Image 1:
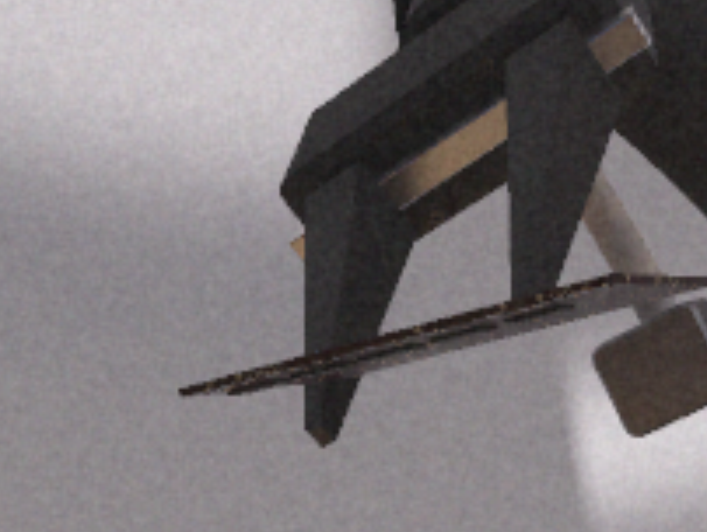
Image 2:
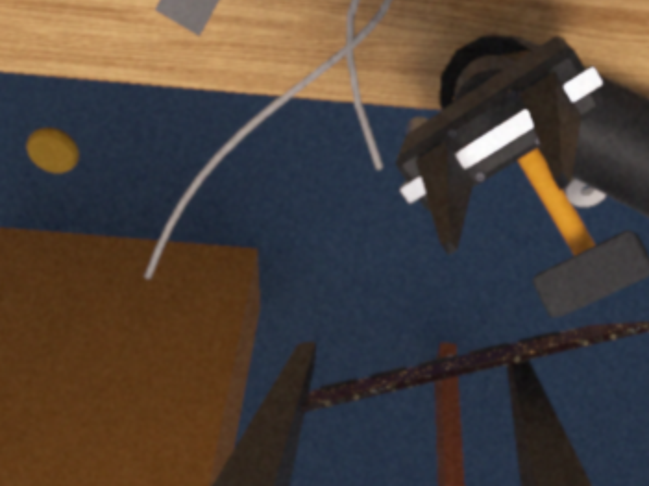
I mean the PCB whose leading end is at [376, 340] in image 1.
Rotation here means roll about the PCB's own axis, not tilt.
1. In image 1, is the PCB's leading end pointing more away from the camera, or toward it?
toward
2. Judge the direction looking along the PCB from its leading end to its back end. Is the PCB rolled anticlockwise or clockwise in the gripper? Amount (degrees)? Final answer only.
clockwise, 16.0°
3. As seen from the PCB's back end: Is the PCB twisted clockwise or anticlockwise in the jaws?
anticlockwise
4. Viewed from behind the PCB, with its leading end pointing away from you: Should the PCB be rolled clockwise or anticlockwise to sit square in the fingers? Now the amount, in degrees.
clockwise, 16.0°
